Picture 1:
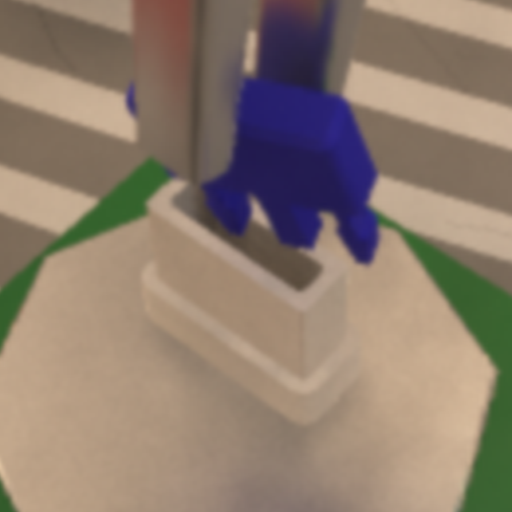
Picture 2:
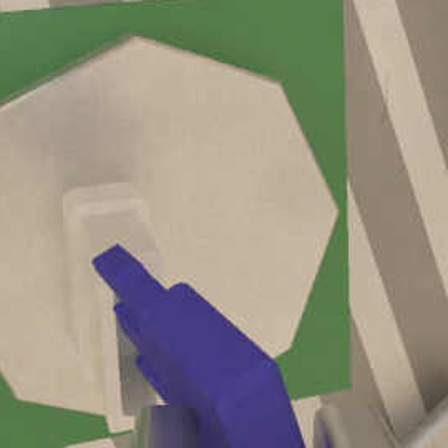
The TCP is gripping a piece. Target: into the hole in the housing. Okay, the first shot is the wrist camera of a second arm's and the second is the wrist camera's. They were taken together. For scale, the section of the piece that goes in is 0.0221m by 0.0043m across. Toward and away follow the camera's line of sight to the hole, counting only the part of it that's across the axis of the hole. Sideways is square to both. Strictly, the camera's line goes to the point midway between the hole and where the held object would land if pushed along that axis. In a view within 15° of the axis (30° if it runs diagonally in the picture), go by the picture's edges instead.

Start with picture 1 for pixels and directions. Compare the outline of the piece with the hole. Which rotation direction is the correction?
Clockwise
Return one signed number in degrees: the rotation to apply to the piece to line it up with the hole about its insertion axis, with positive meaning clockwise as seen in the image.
18.3
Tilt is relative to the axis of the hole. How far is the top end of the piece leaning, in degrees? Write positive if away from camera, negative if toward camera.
-8.4°
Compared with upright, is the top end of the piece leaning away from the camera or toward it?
toward
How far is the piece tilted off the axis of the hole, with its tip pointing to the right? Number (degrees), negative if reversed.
+13.4
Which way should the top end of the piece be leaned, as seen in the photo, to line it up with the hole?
Right
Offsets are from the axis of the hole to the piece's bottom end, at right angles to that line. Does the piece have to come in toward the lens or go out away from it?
out
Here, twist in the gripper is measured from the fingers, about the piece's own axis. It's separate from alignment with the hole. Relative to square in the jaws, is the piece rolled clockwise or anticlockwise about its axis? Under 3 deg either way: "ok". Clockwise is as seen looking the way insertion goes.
Anticlockwise
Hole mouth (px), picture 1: [245, 234]
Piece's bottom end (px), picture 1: [303, 234]
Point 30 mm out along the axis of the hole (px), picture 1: [237, 85]
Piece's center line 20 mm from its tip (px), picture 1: [263, 159]
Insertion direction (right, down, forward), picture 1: [-0.02, 0.71, 0.70]
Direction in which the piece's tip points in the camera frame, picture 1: [0.21, 0.58, 0.79]
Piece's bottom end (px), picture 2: [128, 308]
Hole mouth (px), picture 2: [135, 342]
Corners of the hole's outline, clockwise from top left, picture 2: [111, 271], [148, 265], [157, 411], [122, 418]
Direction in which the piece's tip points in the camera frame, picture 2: [-0.46, -0.19, 0.87]
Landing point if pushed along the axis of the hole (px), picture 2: [120, 289]
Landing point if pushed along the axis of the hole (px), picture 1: [303, 261]
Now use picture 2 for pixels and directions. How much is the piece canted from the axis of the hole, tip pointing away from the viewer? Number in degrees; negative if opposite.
-8.8
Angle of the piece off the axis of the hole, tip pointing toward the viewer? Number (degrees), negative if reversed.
+8.8
